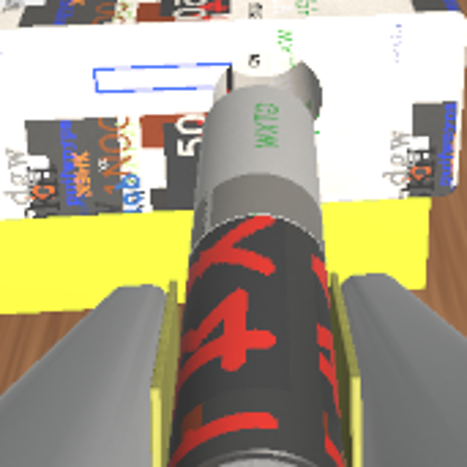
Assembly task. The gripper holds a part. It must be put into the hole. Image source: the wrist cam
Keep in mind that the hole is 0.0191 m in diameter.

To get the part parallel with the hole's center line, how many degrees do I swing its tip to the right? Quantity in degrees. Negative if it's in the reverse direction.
-2.1

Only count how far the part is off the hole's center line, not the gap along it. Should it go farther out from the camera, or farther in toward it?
Farther out from the camera, 0.9 mm.

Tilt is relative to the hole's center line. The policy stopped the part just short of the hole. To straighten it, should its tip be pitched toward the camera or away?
Its tip should be pitched toward the camera.

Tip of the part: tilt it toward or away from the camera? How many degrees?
Toward, 2.0°
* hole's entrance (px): (267, 99)
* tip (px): (258, 132)
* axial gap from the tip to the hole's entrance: 10.3 mm
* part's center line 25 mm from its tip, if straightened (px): (264, 244)
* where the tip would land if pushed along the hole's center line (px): (256, 96)
